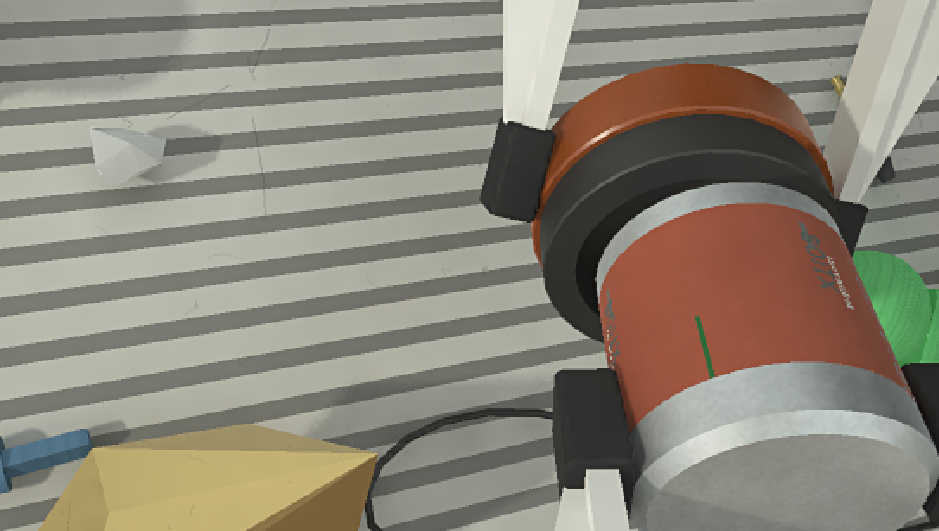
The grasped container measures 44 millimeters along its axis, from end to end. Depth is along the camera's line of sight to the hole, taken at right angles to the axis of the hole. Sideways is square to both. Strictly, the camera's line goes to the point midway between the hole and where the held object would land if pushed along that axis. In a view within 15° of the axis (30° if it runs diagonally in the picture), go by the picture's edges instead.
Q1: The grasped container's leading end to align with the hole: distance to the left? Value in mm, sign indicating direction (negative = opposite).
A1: +4.1
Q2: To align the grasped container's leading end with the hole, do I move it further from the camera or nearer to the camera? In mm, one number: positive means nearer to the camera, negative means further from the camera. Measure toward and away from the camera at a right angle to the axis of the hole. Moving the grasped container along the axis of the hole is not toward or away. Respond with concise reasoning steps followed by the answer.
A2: Leading end at (714, 264), hole at (689, 265)
Gap along the axis ≈ 12.0 mm
Pushed straight in, it lands at (700, 215)
Its miss has a component of 46.2 px nearer to the camera
Scale that way ≈ 3.75 px/mm
Offset = 46.2 / 3.75 = 12.3 mm
So: -12.3
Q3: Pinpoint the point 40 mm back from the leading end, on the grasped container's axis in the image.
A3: (775, 479)
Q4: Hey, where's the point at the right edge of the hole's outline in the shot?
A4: (807, 236)
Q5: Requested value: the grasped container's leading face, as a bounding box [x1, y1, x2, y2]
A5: [606, 184, 824, 331]
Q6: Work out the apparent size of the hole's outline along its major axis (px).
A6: 235 px
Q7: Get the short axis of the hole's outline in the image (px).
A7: 153 px
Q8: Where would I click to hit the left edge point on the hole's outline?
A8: (579, 292)
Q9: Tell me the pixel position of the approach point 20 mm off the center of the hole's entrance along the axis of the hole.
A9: (711, 350)
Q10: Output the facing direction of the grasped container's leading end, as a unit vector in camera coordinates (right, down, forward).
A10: [-0.01, -0.70, 0.71]
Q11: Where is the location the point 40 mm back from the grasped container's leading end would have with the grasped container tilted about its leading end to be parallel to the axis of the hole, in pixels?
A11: (775, 479)
